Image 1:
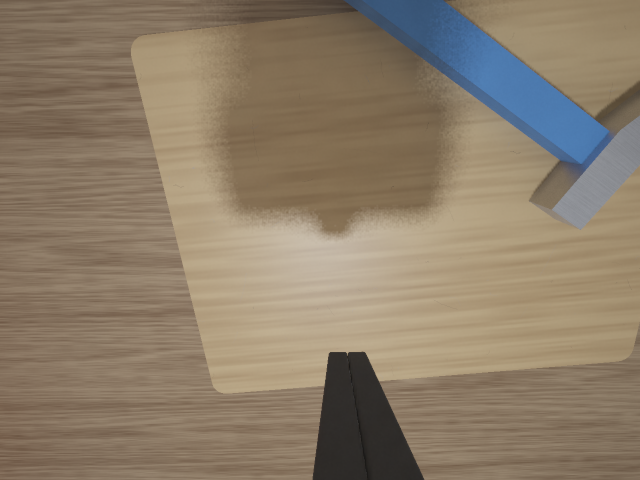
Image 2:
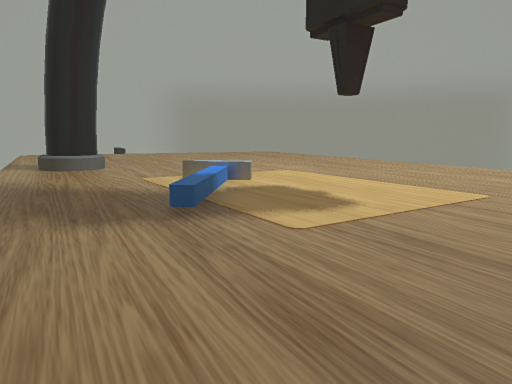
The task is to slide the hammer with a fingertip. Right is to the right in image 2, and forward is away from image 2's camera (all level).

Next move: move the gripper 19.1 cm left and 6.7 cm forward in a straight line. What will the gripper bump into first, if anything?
Nothing
